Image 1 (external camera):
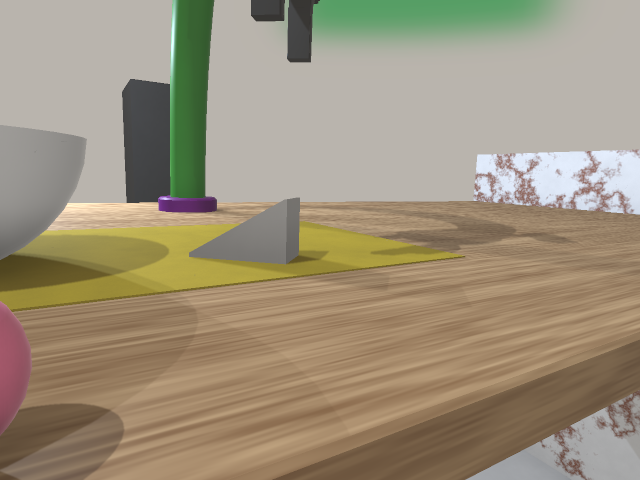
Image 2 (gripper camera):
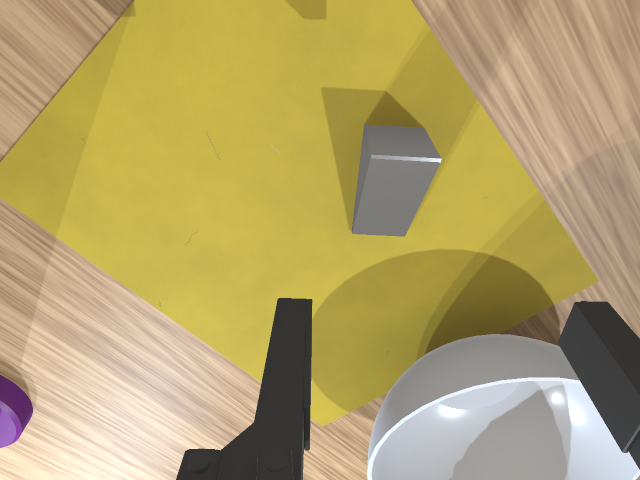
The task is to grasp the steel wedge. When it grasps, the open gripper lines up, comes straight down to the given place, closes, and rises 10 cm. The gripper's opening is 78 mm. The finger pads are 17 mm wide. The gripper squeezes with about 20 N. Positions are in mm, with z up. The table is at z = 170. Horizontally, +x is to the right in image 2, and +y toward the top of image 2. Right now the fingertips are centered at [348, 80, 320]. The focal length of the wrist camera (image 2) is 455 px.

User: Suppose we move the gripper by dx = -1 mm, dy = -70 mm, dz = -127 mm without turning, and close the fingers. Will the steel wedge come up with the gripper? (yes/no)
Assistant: no
